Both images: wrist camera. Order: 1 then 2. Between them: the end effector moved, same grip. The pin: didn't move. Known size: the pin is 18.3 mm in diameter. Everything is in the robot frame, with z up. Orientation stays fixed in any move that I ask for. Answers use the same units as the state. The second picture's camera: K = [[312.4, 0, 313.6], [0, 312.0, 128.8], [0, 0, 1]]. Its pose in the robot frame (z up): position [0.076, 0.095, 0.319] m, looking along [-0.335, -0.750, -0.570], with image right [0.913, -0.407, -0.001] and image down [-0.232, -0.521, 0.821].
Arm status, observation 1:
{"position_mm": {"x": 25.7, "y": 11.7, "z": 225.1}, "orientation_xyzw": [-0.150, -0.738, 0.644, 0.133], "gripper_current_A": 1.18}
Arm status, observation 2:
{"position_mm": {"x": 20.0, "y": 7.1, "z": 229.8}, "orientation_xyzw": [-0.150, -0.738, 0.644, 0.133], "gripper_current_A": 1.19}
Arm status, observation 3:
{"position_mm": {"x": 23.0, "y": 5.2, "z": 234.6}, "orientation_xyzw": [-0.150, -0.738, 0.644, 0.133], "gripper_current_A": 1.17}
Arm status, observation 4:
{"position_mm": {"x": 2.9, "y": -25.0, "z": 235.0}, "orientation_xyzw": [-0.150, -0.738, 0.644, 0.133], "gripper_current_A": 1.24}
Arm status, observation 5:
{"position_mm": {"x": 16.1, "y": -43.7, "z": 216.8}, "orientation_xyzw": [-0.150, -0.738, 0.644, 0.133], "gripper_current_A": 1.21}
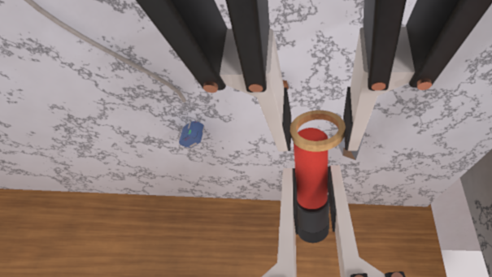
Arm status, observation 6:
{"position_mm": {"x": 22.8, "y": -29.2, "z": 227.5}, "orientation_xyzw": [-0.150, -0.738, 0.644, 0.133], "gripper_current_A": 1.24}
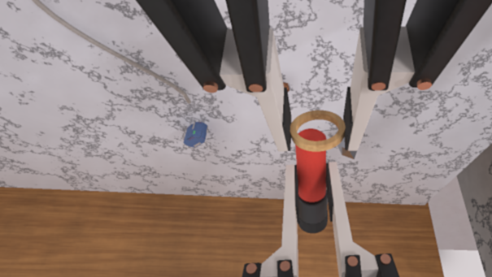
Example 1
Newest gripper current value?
1.24 A

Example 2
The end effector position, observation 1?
{"x": 25.7, "y": 11.7, "z": 225.1}
